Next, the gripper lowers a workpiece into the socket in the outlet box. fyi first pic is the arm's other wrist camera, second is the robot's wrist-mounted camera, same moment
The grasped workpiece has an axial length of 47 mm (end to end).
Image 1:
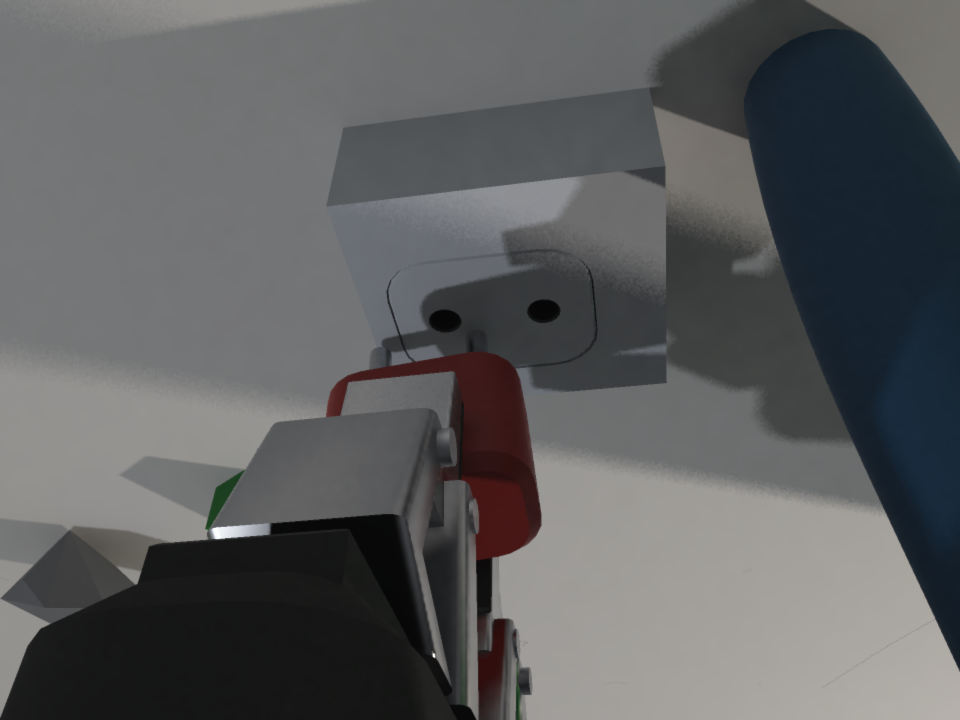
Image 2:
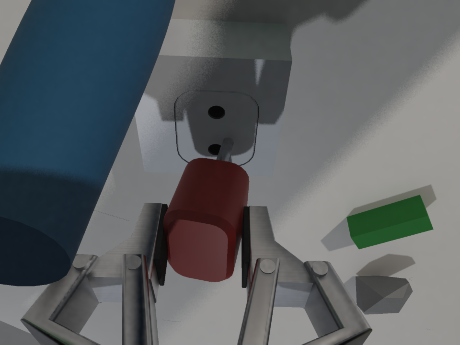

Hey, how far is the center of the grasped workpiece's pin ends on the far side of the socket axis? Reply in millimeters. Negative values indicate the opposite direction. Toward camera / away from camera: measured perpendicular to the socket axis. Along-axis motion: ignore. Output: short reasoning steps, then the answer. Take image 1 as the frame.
Image 1: tip at (428, 346), socket at (494, 316)
Image 2: tip at (227, 160), socket at (216, 131)
Let g be the gap along the axis, d the offset away from image 1's camera, and s the offset to the right in image 1
s ≈ -12.4 mm
In image 1 it looks 6.0 mm out along the axis: 0.71 g + 0.71 d + 0.04 s = 6.0
In image 2 it looks 5.3 mm across the axis (right is positive): 0.98 d + 0.18 s = 5.3
Solving: g = 1.5 mm, d = 7.7 mm
Answer: 7.7
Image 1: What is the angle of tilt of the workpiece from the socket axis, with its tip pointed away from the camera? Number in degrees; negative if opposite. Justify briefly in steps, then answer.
Tip at (428, 346)
10 mm back along its center line: (428, 377)
If it were straight, that would be at (425, 385)
The difference has a component of 7.0 px toward the camera
At about 3.49 px/mm, that's 7.0 / 3.49 = 2.0 mm
Its rear end leans asin(2.0 / 10) = 12° that way, so its tip points away from the camera
Answer: 12
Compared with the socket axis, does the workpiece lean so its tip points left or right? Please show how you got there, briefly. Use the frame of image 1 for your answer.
Tip at (428, 346)
10 mm back along its center line: (428, 377)
If it were straight, that would be at (425, 385)
The difference has a component of 3.2 px right
At about 5.35 px/mm, that's 3.2 / 5.35 = 0.6 mm
Its rear end leans asin(0.6 / 10) = 3° that way, so its tip points left
Answer: Left
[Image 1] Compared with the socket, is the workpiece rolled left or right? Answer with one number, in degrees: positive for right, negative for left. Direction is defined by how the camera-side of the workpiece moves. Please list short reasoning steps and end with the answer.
Across its tip, its midline runs from (370, 356) to (486, 335)
Matched to the socket, that would run from (370, 355) to (486, 336)
So it's rolled about 1° left
Answer: -1
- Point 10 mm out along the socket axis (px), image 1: (493, 354)
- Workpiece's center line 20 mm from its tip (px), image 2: (216, 194)
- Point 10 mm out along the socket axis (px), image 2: (215, 150)
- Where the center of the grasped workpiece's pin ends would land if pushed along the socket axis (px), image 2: (227, 157)
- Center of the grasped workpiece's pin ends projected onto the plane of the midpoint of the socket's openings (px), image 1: (428, 340)
